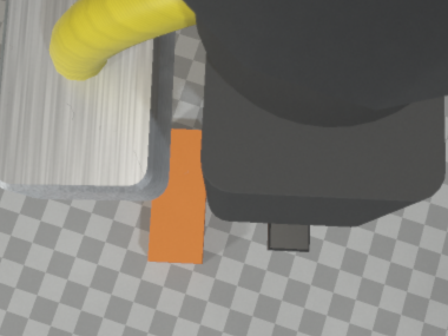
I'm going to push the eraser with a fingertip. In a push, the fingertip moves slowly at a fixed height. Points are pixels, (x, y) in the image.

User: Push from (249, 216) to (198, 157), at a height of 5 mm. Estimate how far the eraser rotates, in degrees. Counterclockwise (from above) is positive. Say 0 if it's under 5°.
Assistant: 16
